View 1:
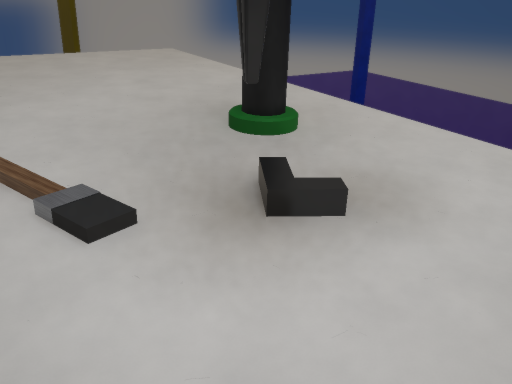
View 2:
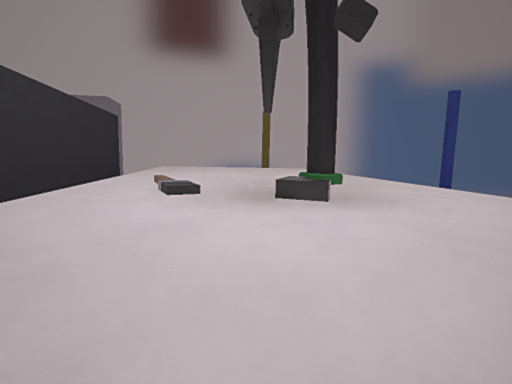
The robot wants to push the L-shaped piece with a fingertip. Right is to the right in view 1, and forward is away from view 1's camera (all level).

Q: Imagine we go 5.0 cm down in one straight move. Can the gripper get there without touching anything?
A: Yes.
